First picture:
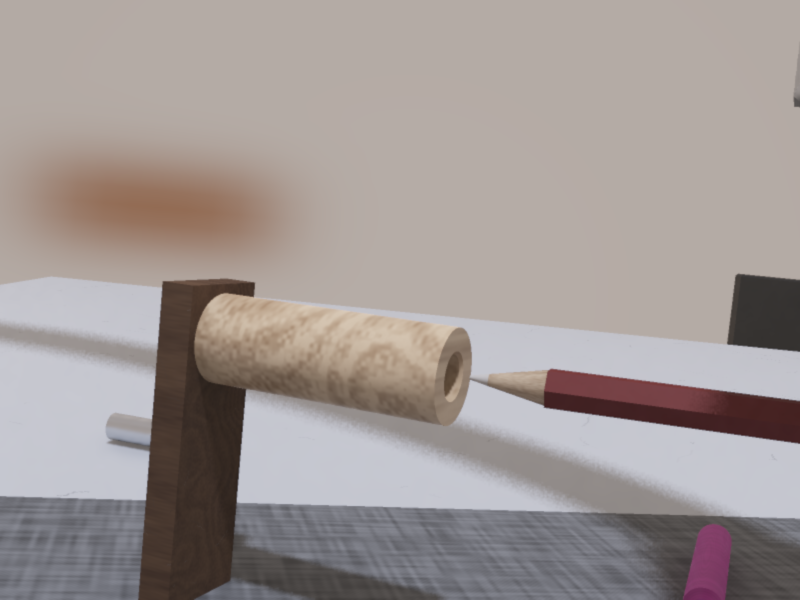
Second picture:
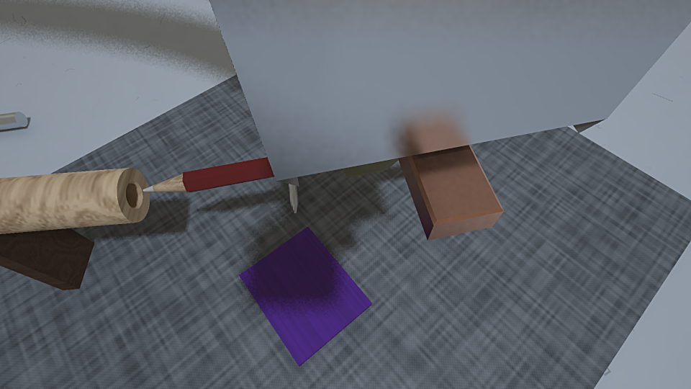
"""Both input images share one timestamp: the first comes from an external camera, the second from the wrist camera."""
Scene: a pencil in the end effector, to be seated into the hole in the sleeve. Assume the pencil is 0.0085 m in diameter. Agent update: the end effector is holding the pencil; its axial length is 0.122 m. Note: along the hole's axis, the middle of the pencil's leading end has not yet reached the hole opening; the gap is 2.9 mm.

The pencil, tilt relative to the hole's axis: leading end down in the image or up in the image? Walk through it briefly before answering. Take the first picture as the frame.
Leading end at x=470, y=377
50 mm back along its center line: x=726, y=412
If it were straight, that would be at x=723, y=419
The difference has a component of 7.6 px up in the image
At about 5.37 px/mm, that's 7.6 / 5.37 = 1.4 mm
Its tail end leans asin(1.4 / 50) = 2° that way, so its leading end points down in the image
Final answer: down
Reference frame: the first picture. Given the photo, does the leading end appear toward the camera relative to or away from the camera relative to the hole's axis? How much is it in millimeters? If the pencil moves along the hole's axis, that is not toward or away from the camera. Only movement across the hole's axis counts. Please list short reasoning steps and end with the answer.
The first picture: leading end at x=470, y=377, hole at x=453, y=376
The second picture: leading end at x=143, y=190, hole at x=134, y=195
Let g be the gap along the axis, d the offset away from the first picture's camera, and s the offset downward in the first picture
s ≈ -0.4 mm
In the first picture it looks 3.3 mm out along the axis: 0.94 g + 0.35 d = 3.3
In the second picture it looks -1.5 mm across the axis (down is positive): -0.72 d + 0.69 s = -1.5
Solving: g = 2.9 mm, d = 1.7 mm
Final answer: away, 1.7 mm
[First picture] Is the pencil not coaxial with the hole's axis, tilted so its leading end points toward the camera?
yes
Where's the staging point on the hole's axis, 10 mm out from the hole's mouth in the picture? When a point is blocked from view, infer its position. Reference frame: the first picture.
x=500, y=384
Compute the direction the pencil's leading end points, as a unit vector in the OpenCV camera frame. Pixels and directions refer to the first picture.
[-0.95, -0.11, 0.28]
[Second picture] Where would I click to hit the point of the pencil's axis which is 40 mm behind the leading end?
x=251, y=170
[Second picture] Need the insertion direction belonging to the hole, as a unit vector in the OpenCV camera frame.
[-1.00, 0.08, -0.03]
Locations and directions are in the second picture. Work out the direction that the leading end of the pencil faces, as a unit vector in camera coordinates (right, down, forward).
[-0.98, 0.19, -0.09]
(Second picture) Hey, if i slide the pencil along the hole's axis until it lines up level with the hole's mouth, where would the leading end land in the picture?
x=135, y=191
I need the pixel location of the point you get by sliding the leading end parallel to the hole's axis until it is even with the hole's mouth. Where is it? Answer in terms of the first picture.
x=457, y=375
